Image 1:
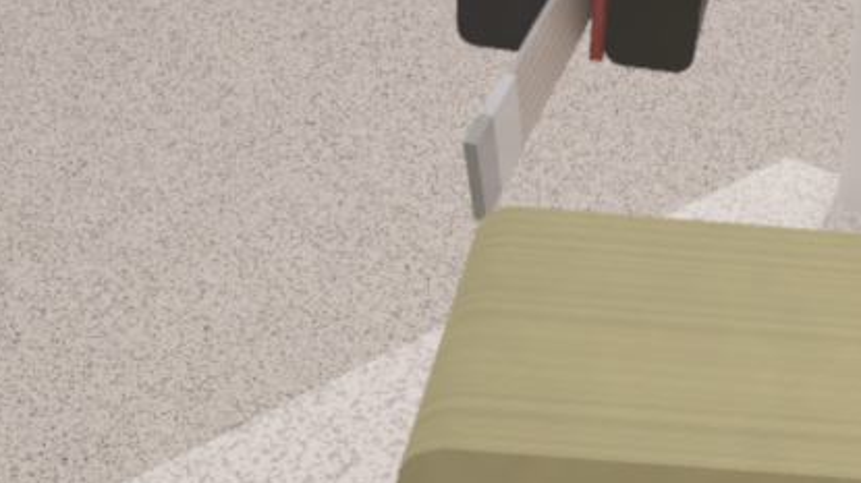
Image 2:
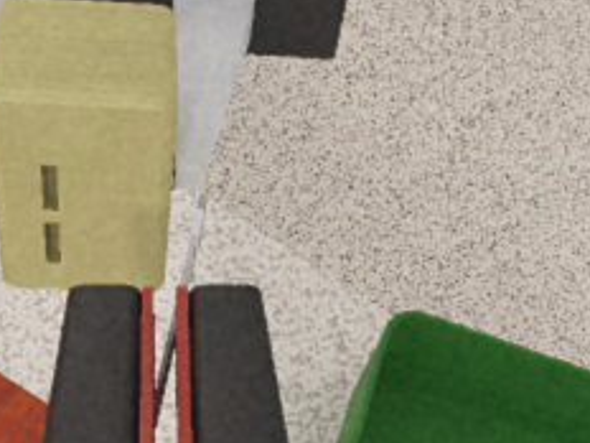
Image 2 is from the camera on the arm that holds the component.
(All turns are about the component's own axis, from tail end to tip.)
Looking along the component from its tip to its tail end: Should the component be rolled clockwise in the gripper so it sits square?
yes

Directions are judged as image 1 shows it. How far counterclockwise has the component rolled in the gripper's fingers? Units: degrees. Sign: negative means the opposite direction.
+5

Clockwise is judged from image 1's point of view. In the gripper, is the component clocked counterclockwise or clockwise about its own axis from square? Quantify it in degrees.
counterclockwise, 5°
